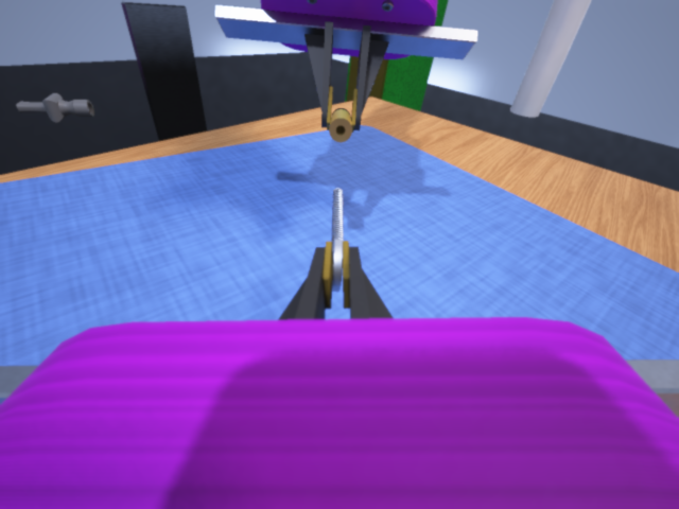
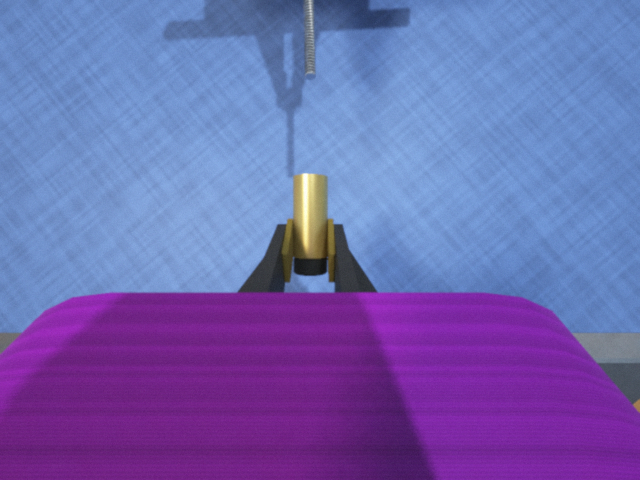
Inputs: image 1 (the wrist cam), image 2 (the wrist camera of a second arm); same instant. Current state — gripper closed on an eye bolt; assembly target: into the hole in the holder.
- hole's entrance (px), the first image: (340, 130)
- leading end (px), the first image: (337, 192)
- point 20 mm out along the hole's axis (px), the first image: (340, 141)
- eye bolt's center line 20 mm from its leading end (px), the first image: (337, 225)
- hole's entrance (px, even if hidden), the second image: (310, 176)
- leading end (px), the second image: (310, 76)
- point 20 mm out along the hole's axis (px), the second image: (310, 109)
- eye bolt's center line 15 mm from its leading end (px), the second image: (309, 38)
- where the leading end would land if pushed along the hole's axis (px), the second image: (310, 183)
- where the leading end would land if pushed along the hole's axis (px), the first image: (339, 163)
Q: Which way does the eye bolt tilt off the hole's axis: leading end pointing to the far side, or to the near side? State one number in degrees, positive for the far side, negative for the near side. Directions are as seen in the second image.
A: -12
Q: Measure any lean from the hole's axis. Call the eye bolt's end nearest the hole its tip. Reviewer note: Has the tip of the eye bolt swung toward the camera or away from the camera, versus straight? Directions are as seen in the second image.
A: The tip has swung 12° toward the camera.
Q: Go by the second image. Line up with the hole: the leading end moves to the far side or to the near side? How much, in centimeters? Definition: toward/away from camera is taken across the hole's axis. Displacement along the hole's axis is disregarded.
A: 1.51 cm to the near side
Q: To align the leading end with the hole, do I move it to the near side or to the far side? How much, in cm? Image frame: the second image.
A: 1.51 cm to the near side
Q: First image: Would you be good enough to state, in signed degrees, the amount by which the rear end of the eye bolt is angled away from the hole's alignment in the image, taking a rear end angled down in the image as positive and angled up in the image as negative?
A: +12°
